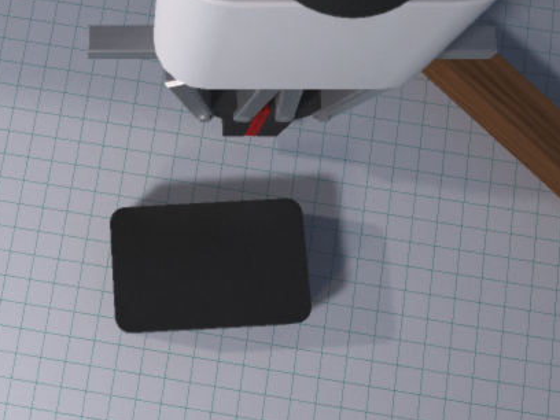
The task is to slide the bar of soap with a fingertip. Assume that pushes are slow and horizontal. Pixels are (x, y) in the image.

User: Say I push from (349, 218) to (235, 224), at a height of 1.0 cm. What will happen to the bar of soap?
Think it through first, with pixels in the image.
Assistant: In the image, it goes mostly left.
The center of mass is at (206, 267).
The push's line passes above the center of mass.
Pushing left, above the center of mass, turns it counterclockwise.
Answer: It slides, and turns counterclockwise by about 20° (seen from above).
